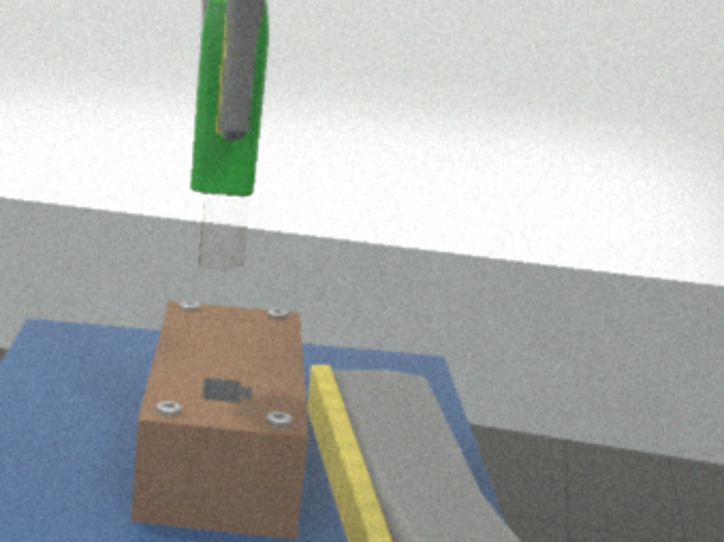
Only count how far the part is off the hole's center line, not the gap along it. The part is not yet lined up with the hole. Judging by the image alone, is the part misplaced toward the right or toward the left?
Toward the left
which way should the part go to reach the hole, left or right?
right
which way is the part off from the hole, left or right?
left
